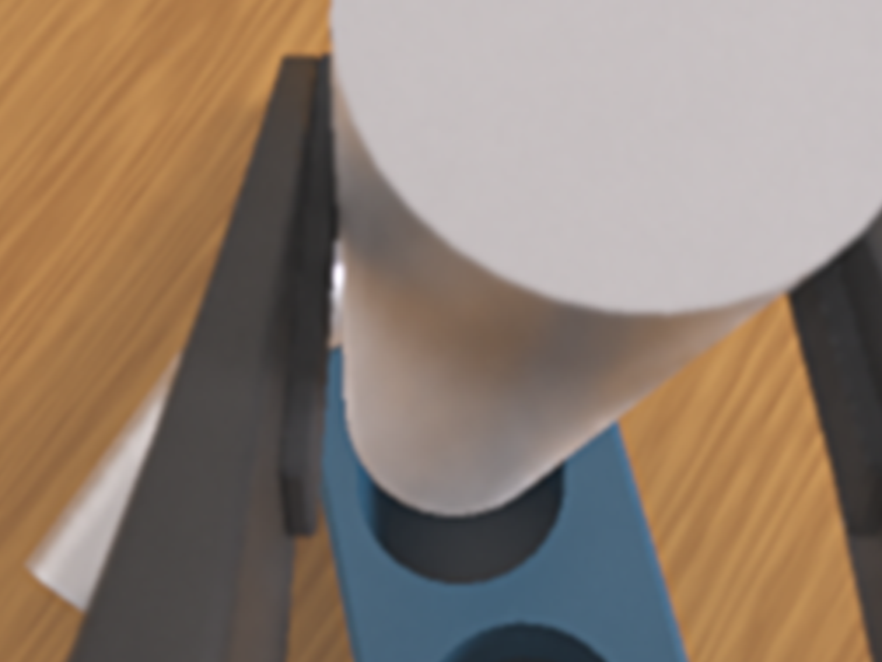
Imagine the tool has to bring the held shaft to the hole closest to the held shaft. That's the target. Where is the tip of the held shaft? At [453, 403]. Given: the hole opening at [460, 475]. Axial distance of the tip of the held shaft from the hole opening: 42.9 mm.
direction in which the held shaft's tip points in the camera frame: [-0.05, 0.33, 0.94]
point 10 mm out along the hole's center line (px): [456, 459]
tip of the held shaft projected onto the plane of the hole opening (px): [471, 481]
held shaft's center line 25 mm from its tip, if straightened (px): [439, 337]
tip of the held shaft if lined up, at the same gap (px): [441, 395]

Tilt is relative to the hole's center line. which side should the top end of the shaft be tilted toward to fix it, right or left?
left

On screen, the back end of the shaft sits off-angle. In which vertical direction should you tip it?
Up

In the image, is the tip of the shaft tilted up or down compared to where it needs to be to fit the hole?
up

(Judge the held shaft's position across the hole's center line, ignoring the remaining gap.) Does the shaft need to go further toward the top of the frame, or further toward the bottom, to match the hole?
Further toward the top

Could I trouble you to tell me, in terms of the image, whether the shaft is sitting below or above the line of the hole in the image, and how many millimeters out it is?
Below, 0.9 mm

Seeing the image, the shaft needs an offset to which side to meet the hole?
The left

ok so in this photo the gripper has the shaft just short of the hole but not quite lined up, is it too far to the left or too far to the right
too far to the right
